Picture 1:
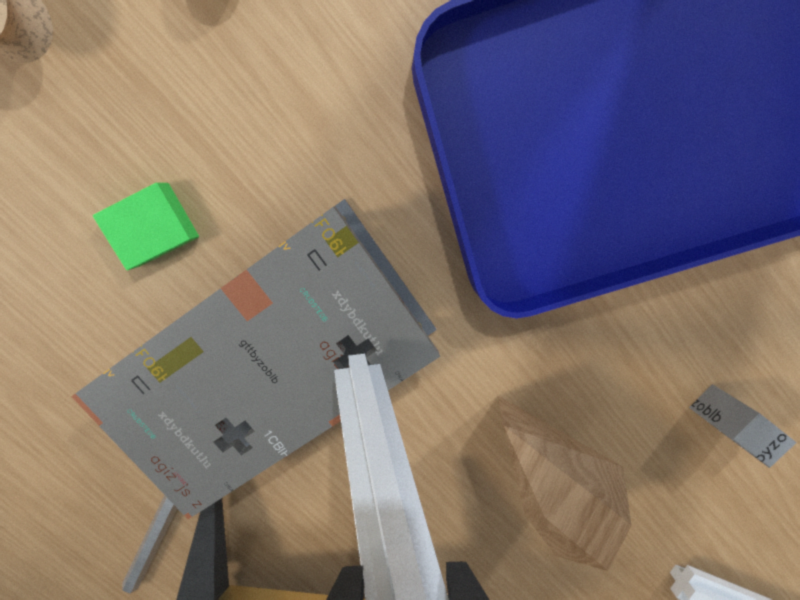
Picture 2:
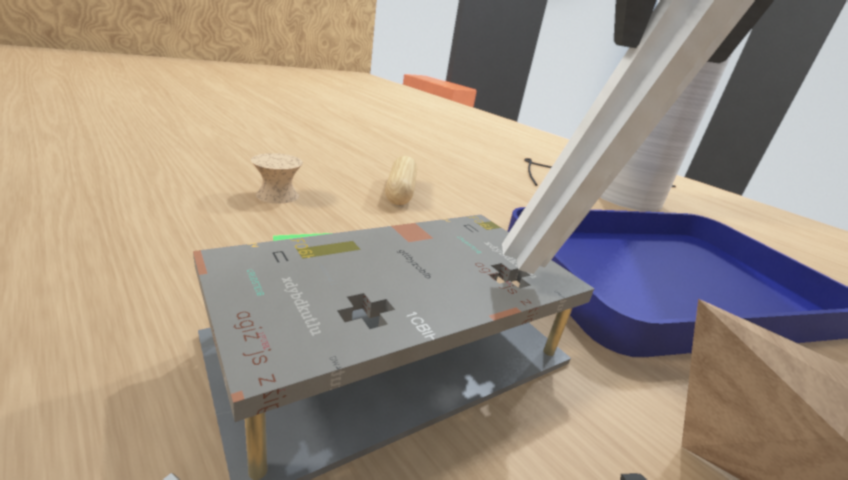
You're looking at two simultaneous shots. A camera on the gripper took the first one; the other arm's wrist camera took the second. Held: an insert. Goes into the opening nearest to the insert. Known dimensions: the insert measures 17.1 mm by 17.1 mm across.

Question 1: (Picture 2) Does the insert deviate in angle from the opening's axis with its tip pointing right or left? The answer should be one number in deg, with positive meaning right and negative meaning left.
-15
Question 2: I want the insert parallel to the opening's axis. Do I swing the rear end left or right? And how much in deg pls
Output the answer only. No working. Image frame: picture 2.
15° left
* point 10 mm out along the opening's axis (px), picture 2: (516, 253)
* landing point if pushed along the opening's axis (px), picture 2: (516, 279)
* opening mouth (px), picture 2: (510, 275)
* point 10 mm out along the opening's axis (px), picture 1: (352, 365)
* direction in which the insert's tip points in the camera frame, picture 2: [-0.33, 0.70, 0.64]
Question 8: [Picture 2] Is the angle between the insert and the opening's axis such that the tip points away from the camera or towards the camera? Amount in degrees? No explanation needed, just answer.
10° away
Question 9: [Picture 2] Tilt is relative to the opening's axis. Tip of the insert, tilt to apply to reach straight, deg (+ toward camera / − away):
10°
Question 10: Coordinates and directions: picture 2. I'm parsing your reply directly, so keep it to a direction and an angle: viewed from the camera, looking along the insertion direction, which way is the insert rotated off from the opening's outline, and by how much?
clockwise 33°
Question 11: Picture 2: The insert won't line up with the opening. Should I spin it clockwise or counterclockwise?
Spin it 33° counterclockwise.
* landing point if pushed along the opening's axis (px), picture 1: (359, 362)
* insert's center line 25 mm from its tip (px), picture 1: (367, 419)
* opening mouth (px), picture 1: (355, 356)
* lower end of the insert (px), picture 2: (523, 255)
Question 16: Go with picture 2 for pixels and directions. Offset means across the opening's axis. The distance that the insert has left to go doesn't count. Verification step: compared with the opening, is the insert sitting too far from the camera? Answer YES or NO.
NO
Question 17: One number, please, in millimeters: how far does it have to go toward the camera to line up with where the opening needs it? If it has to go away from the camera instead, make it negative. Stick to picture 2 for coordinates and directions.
-2 mm
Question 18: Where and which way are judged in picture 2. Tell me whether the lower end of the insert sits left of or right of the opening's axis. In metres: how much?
0.003 m right
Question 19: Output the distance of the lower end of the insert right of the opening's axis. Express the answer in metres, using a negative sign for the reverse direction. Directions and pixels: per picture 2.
0.003
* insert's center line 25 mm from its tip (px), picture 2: (558, 206)
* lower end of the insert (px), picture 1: (357, 373)
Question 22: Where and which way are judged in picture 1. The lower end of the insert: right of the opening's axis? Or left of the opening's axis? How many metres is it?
0.002 m right
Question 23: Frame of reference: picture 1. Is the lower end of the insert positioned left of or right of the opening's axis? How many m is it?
0.002 m right
